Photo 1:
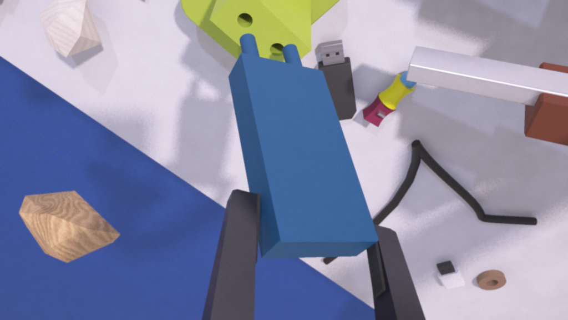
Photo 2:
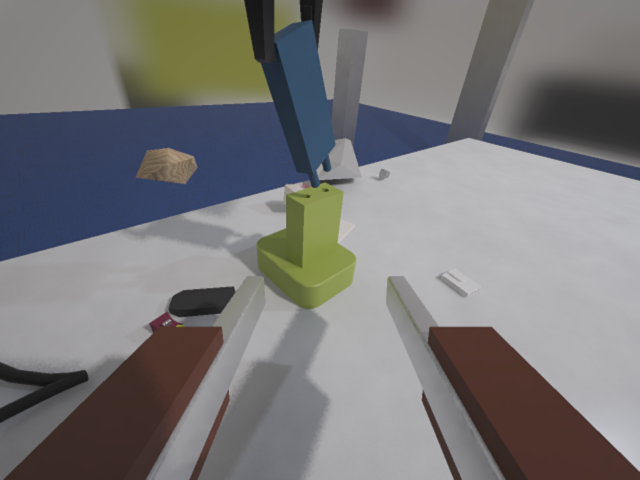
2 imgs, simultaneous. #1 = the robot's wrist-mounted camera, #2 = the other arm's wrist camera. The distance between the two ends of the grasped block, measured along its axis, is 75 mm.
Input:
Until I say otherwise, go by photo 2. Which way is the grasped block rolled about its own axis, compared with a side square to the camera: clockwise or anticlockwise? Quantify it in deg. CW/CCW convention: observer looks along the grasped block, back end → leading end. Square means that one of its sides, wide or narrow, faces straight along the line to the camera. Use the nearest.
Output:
35 deg clockwise
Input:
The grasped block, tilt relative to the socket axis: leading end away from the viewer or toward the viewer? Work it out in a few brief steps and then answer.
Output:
If it were straight, the grasped block would be seen about 68° from end-on
It's seen about 55° from end-on
Its back end leans 68 - 55 = 13° toward the viewer, so its leading end points away from the viewer
Answer: away
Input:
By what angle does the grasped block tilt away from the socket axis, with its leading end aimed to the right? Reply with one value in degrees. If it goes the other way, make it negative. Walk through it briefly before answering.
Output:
Leading end at (322, 177)
50 mm back along its center line: (300, 94)
If it were straight, that would be at (328, 86)
The difference has a component of 26.6 px to the left
At about 1.99 px/mm, that's 26.6 / 1.99 = 13.4 mm
Its back end leans asin(13.4 / 50) = 16° that way, so its leading end points to the right
Answer: 16
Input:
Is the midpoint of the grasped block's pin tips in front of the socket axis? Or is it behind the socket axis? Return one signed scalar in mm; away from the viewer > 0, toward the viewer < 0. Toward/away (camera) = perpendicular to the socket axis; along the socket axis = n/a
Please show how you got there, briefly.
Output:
Photo 2: leading end at (322, 177), socket at (315, 193)
Photo 1: leading end at (268, 43), socket at (261, 35)
Let g be the gap along the axis, d the offset away from photo 2's camera, and s the offset to the right in photo 2
s ≈ 3.4 mm
In photo 2 it looks 9.6 mm out along the axis: 0.91 g + 0.42 d = 9.6
In photo 1 it looks 2.9 mm across the axis (right is positive): -0.98 d - 0.19 s = 2.9
Solving: g = 12.2 mm, d = -3.6 mm
Answer: -3.6
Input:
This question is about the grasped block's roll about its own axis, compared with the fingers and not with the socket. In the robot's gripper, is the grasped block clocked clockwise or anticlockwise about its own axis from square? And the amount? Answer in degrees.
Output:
5 deg clockwise
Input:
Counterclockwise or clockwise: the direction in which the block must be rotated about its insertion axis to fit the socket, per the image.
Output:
clockwise
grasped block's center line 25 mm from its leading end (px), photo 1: (283, 99)
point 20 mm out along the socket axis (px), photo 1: (256, 63)
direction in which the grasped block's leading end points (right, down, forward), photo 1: [-0.20, -0.83, 0.52]
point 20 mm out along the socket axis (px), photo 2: (317, 163)
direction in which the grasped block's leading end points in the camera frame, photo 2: [0.20, 0.66, 0.72]
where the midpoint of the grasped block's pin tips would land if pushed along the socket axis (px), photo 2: (320, 195)
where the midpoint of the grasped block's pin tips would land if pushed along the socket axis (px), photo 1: (270, 26)
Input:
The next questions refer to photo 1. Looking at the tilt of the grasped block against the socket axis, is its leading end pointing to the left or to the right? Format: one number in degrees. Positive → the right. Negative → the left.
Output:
-16
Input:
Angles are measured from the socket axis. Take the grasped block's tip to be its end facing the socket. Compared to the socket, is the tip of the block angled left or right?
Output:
Left.
